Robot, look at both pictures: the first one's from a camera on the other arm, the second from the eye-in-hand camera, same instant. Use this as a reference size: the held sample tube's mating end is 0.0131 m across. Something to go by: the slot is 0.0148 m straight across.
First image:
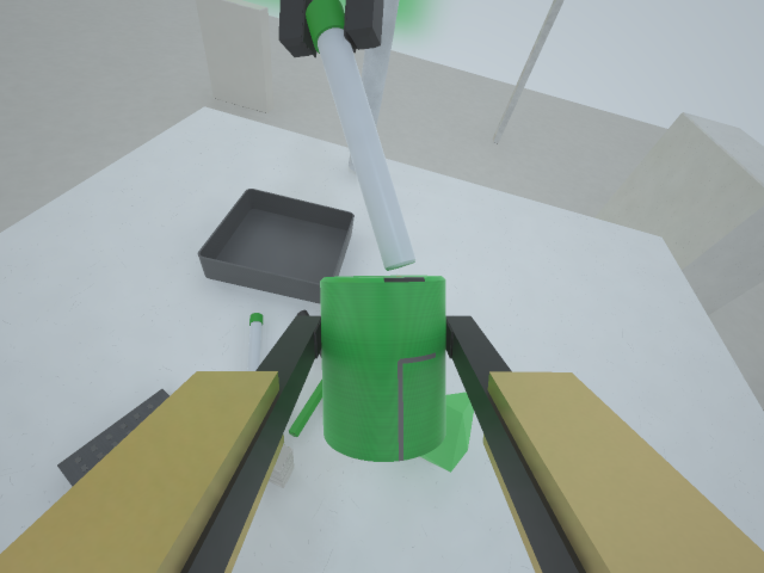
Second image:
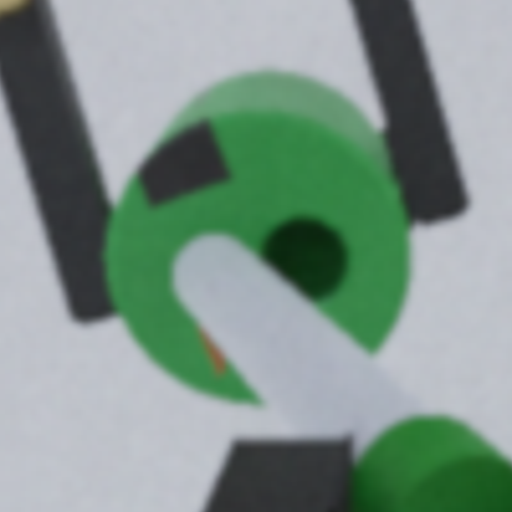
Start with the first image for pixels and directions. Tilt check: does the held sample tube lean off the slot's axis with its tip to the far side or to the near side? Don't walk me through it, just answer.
near side
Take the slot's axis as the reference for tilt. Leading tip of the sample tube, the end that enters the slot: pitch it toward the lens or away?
Away
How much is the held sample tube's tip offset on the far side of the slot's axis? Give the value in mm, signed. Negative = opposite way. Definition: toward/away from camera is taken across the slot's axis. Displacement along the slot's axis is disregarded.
-3
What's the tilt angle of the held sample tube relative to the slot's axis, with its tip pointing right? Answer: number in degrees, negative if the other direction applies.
16
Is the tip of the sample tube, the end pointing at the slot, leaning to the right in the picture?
Yes
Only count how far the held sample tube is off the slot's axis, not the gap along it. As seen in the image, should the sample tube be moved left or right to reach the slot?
Left
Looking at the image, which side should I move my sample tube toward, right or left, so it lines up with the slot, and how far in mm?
Left, 14 mm
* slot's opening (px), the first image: (366, 276)
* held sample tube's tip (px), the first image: (401, 266)
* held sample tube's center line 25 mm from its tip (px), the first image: (383, 207)
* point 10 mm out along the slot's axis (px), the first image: (365, 252)
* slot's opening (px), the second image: (304, 262)
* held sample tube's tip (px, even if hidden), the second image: (212, 273)
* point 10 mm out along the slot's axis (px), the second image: (303, 277)
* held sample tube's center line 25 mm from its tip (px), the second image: (249, 312)
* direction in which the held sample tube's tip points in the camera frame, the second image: [-0.34, -0.24, 0.91]
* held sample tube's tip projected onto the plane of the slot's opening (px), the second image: (214, 267)
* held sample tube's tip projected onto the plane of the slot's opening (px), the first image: (401, 276)
